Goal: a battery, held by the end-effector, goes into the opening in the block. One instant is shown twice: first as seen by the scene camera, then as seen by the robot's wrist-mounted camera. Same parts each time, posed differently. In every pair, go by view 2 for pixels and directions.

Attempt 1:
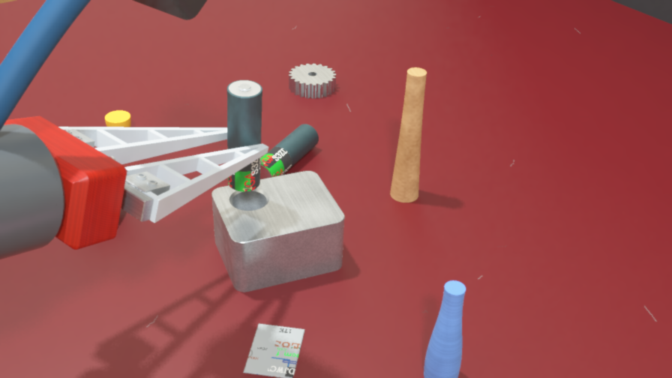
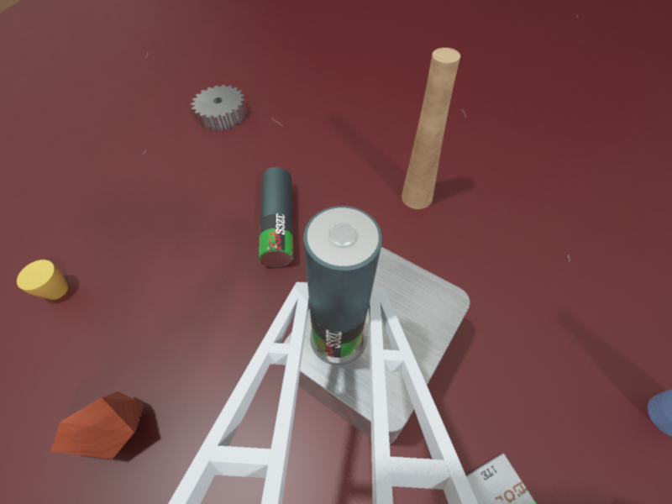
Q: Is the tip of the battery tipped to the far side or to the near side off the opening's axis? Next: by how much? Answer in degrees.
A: 0 degrees

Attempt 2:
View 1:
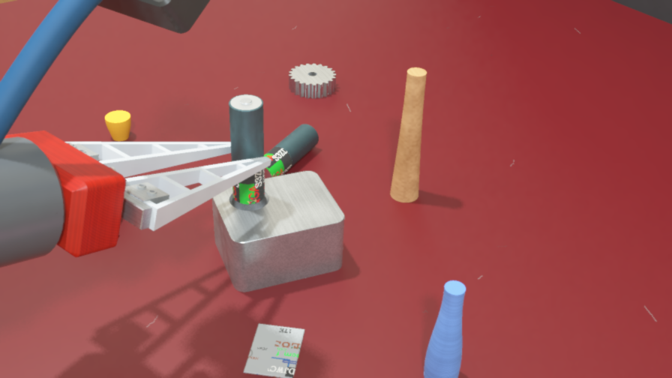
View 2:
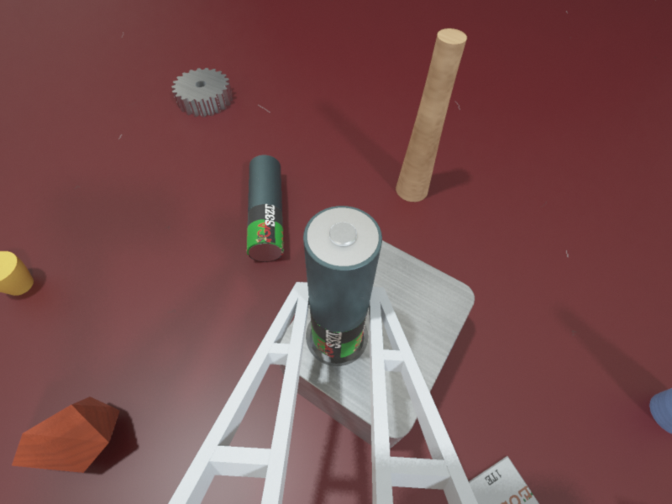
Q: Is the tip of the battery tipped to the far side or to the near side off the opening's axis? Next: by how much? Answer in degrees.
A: 0 degrees

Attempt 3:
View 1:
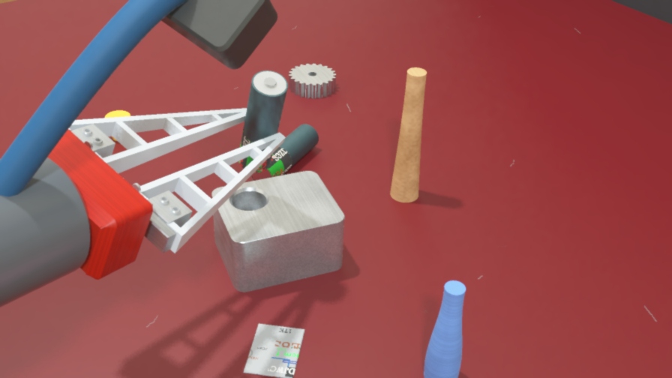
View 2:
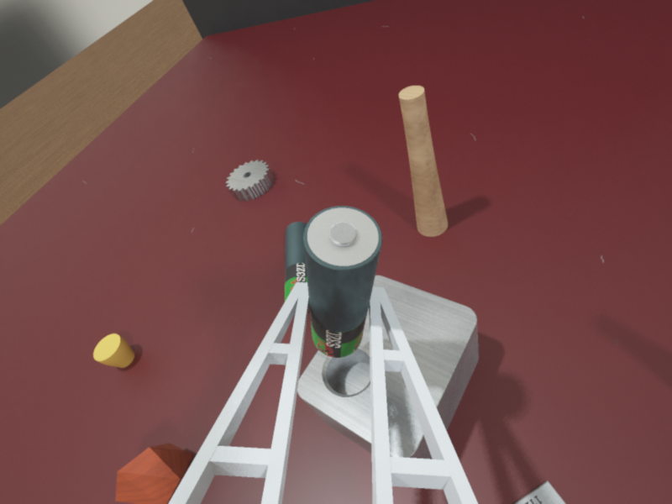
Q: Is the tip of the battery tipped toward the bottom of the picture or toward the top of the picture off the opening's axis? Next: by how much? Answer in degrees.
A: 8 degrees up

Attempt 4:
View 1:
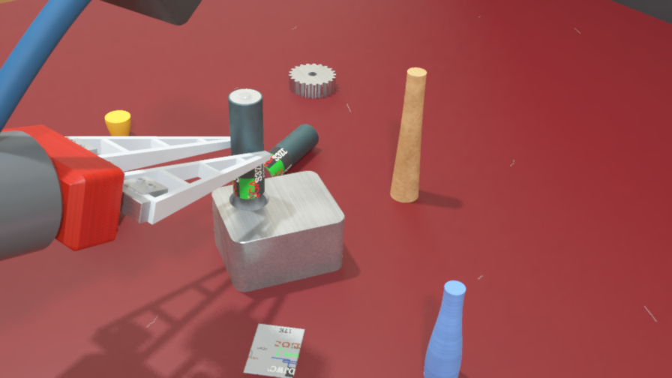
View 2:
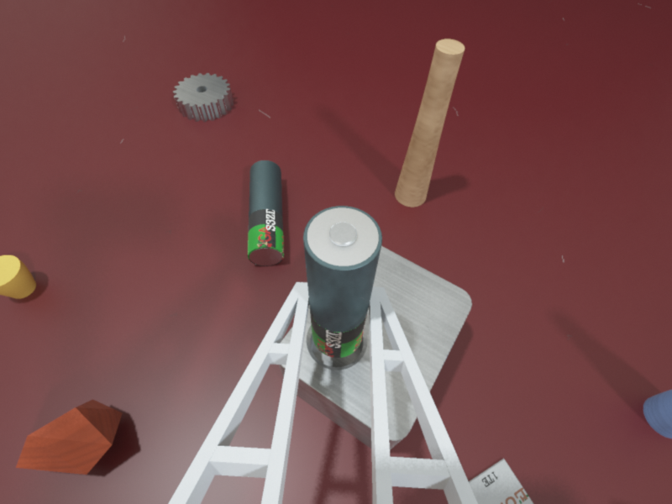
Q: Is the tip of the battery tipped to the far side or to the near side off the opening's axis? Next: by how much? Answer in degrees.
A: 0 degrees

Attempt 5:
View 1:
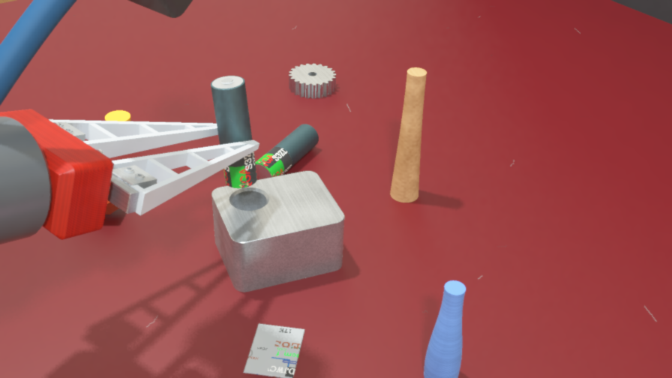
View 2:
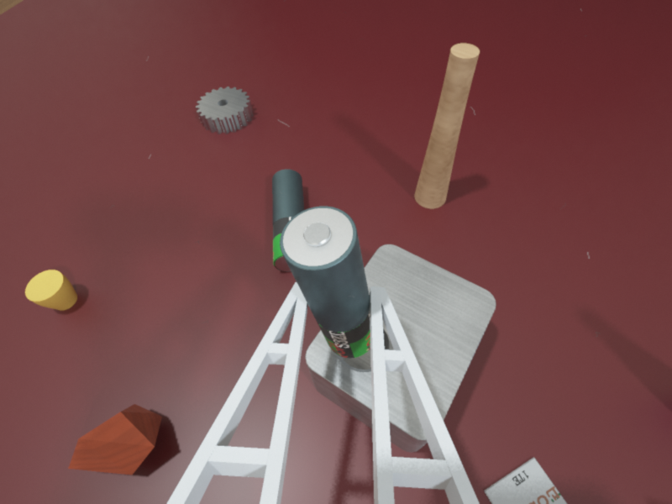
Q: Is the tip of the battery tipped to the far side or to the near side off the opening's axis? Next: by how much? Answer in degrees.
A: 0 degrees

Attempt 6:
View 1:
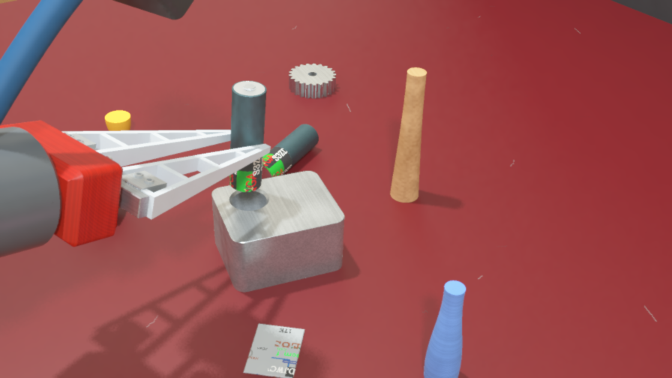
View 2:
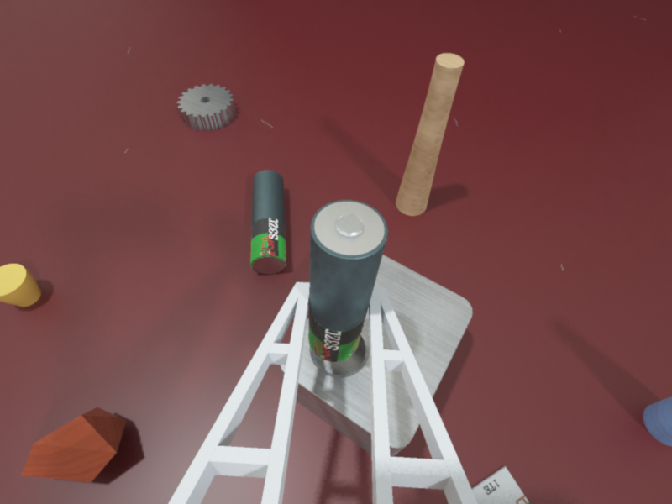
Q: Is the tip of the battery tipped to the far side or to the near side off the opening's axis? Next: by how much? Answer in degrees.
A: 3 degrees to the near side
